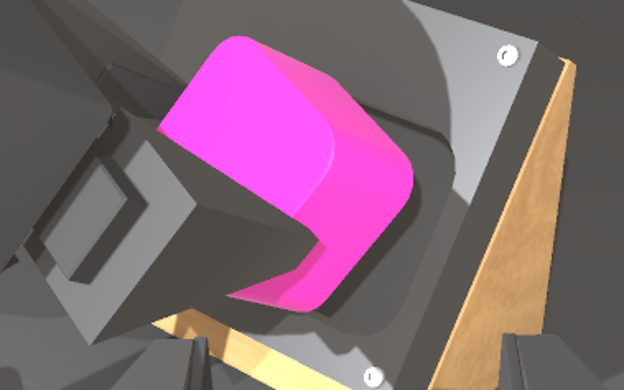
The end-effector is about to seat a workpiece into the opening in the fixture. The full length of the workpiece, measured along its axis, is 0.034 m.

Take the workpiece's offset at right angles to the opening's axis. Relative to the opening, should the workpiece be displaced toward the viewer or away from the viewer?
Toward the viewer
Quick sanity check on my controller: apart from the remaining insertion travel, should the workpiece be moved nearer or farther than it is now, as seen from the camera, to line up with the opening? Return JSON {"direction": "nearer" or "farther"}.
{"direction": "nearer"}
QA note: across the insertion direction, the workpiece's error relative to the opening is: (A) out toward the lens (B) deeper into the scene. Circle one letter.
B
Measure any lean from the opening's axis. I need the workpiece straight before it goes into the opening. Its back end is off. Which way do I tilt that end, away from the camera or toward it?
Toward the camera.
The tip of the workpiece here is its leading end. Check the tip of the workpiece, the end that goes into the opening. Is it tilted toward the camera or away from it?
Toward the camera
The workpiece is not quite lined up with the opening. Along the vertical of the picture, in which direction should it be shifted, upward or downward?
Downward
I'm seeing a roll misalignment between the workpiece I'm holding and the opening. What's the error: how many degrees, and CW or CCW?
21° CW
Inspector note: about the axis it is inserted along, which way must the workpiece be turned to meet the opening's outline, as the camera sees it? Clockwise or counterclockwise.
counterclockwise
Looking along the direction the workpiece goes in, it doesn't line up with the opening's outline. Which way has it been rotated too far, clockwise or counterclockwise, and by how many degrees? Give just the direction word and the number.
clockwise 21
